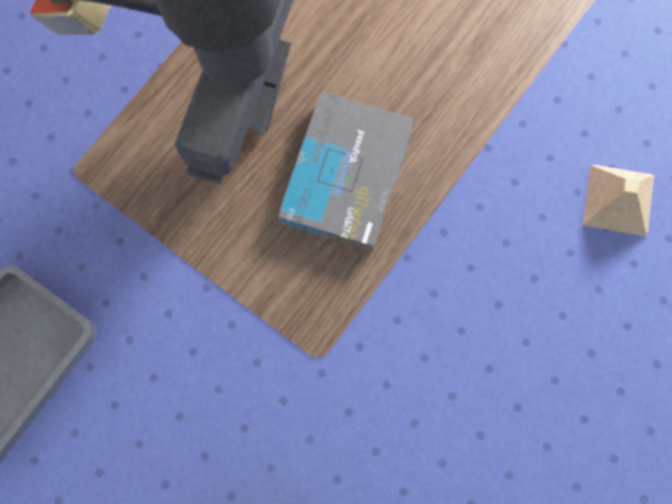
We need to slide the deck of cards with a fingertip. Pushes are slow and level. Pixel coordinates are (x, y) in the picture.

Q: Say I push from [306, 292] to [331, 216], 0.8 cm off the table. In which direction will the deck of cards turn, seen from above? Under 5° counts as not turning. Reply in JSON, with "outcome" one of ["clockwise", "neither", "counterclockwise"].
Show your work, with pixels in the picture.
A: In the picture, it goes mostly up.
The center of mass is at [346, 170].
The push's line passes through the center of mass.
Pushing up, through the center of mass, slides it with almost no turn.
Answer: {"outcome": "neither"}
